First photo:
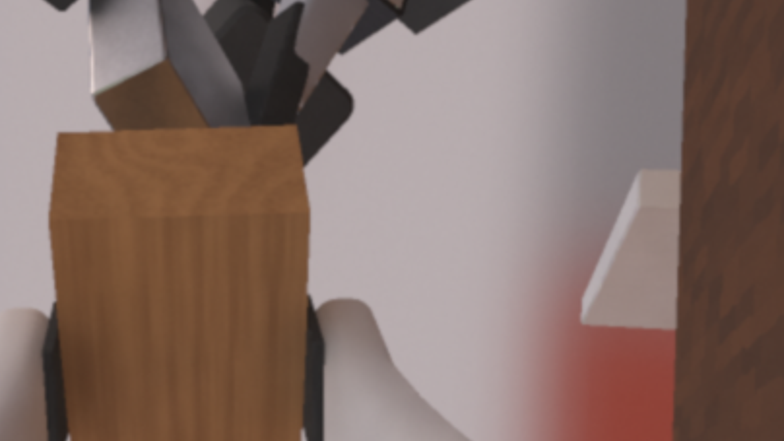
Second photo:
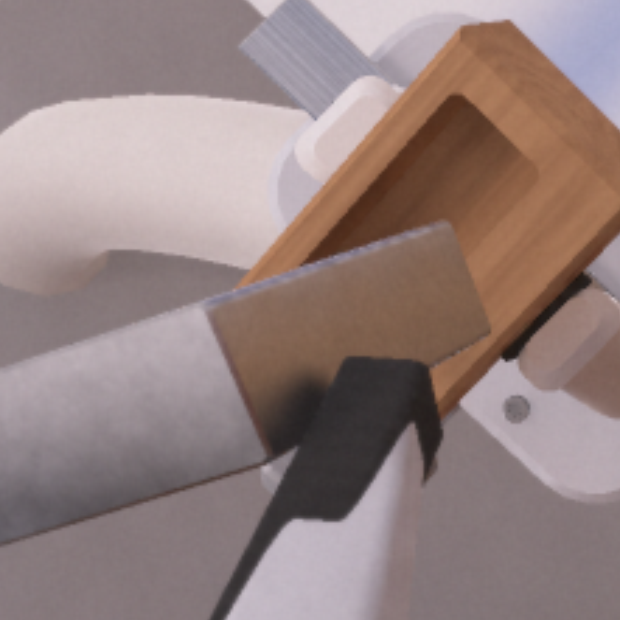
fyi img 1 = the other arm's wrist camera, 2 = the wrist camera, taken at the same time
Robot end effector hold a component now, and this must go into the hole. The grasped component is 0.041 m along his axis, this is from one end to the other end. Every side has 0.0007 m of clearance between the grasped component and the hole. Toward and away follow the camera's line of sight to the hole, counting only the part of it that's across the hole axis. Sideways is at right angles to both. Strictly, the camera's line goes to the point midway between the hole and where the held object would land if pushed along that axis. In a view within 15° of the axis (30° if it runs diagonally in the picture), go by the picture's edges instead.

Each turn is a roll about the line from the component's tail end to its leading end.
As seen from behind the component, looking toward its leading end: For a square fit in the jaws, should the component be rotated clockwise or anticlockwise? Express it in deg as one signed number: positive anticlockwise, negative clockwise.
-21.4
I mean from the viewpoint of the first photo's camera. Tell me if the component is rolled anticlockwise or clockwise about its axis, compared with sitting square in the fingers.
Clockwise
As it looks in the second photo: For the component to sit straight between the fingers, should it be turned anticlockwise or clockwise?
Clockwise
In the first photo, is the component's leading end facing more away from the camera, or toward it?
Toward
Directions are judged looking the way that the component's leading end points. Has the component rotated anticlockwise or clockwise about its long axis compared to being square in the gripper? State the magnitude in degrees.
21.4° anticlockwise
